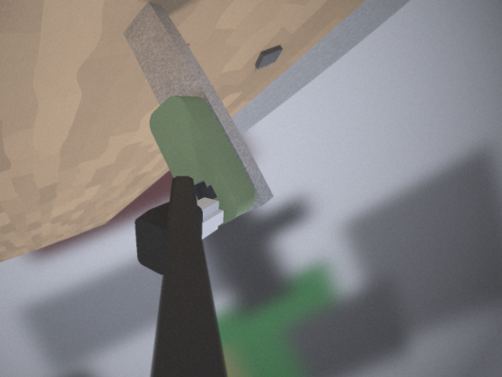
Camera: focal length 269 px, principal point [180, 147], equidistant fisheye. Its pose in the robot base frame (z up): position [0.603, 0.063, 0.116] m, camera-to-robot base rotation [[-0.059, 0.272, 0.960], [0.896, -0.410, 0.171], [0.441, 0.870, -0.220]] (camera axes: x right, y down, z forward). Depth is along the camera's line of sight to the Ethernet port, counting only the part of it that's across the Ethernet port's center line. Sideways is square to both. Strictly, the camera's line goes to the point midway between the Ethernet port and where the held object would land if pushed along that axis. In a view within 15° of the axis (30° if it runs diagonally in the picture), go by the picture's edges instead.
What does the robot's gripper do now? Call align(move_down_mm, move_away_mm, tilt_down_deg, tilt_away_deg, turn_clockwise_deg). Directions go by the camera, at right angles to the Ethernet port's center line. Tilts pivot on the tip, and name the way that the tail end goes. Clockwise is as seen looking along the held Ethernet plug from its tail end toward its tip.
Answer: align(-7.3, 2.0, 0, 0, -35)
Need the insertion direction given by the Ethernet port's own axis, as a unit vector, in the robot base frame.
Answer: [0.66, 0.75, 0.00]
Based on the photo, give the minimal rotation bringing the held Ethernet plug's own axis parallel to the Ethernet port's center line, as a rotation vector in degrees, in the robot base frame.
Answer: [0, 0, 0]
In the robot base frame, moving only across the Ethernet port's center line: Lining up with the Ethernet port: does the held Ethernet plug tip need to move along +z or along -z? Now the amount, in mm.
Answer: 7 mm -z
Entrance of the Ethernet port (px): [203, 196]
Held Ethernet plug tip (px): [211, 213]
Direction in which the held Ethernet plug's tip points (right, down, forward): [0.63, -0.13, 0.76]
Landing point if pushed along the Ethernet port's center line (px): [215, 210]
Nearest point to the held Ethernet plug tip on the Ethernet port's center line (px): [199, 198]
